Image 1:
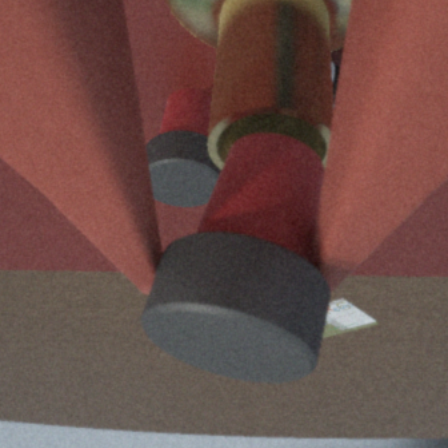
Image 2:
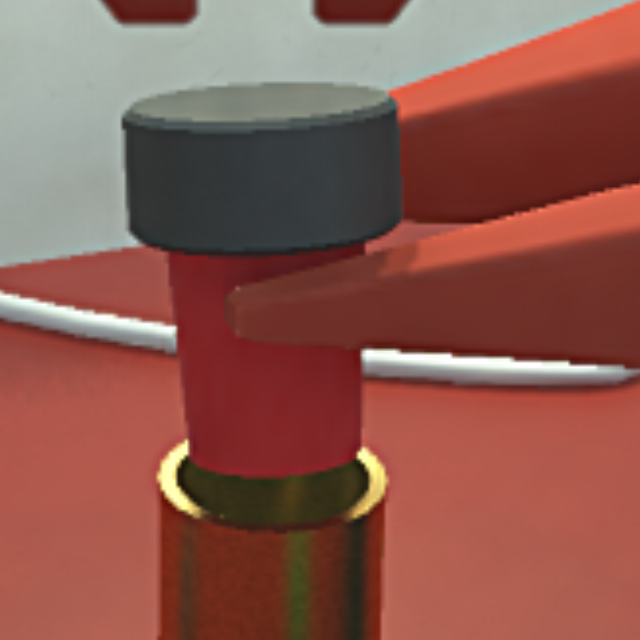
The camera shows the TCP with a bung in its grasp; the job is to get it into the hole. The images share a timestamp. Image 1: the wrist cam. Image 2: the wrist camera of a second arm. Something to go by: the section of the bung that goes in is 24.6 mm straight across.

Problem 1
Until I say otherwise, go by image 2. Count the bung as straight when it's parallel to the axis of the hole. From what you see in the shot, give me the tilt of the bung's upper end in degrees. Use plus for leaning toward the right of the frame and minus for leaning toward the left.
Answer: -4°

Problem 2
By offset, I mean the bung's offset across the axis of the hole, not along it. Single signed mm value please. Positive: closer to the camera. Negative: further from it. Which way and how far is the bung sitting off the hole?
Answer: 1.2

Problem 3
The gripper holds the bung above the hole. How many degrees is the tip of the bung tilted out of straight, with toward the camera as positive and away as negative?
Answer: +10°

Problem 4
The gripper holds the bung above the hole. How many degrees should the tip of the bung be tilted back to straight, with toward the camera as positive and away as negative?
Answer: -10°

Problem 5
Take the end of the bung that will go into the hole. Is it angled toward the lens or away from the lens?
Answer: Toward the lens
